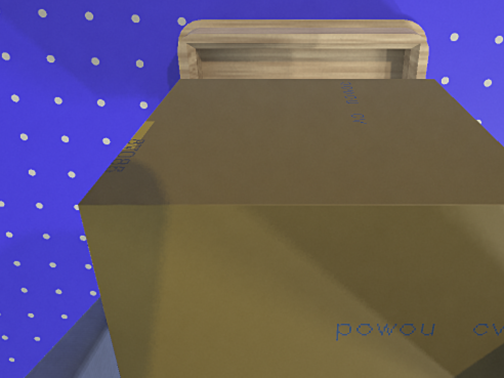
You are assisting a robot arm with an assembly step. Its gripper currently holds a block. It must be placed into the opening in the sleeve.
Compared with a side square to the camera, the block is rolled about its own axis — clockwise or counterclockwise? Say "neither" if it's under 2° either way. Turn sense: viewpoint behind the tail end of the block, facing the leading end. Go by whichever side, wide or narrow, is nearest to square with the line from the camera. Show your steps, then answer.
Across its leading end, its midline runs from [192, 187] to [418, 187]
Square to the camera, that would run from [193, 193] to [419, 182]
So it's rolled about 3° clockwise
=> clockwise
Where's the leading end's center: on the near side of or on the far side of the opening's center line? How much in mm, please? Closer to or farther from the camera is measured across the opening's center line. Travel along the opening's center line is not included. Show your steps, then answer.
Leading end at [305, 187], opening at [302, 148]
Gap along the axis ≈ 26.5 mm
Pushed straight in, it lands at [303, 142]
Its miss has a component of 5.6 px to the near side
Scale that way ≈ 2.9 px/mm
Offset = 5.6 / 2.9 = 1.9 mm
=> near side, 1.9 mm
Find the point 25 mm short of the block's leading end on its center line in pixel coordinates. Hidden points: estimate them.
[308, 252]
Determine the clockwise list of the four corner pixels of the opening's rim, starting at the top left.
[193, 50], [412, 50], [391, 229], [211, 229]
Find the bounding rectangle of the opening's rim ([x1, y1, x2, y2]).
[193, 50, 412, 229]
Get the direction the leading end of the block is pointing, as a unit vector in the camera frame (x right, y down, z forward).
[0.00, -0.42, 0.91]
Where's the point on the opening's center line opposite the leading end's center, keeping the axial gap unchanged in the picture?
[304, 194]
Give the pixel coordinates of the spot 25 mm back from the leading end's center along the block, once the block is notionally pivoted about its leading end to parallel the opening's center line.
[308, 253]
